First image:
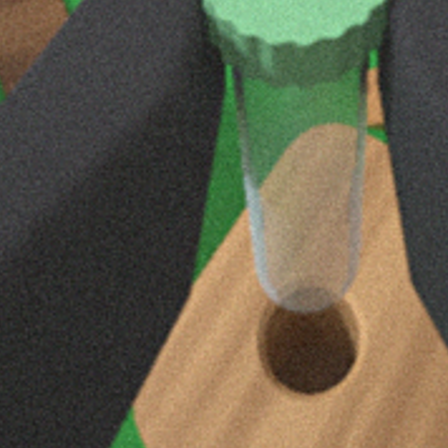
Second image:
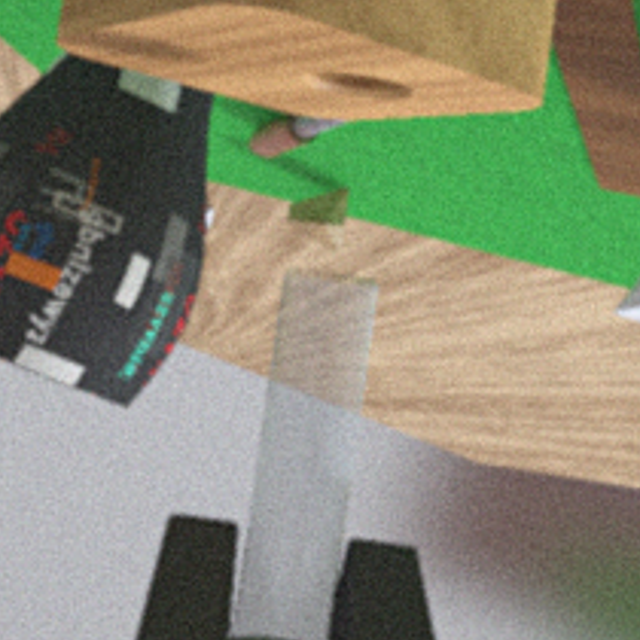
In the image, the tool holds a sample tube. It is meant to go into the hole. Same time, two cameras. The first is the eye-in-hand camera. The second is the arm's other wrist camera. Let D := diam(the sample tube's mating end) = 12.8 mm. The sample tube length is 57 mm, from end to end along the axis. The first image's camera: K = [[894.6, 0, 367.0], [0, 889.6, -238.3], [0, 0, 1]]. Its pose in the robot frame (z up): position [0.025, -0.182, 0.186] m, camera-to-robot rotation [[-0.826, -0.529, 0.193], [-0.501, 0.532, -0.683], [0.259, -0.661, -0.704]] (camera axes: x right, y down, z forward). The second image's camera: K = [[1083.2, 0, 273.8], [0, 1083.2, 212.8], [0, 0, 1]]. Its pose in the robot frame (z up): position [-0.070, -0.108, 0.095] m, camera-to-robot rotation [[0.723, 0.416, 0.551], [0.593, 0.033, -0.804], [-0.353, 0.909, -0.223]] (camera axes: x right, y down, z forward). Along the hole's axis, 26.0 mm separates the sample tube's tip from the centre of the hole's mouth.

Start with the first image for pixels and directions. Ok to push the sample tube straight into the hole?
Yes. It's lined up and straight, so guide it straight in.
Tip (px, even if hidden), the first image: (307, 258)
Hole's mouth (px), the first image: (312, 336)
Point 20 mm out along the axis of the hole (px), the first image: (310, 277)
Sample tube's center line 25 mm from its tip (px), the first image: (304, 156)
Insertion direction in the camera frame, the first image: [-0.03, 0.78, 0.63]
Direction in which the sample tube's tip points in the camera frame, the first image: [-0.03, 0.78, 0.63]
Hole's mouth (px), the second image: (356, 86)
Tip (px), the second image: (331, 273)
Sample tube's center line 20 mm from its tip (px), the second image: (310, 421)
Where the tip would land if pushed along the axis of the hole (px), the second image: (358, 86)
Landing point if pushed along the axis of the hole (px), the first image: (310, 337)
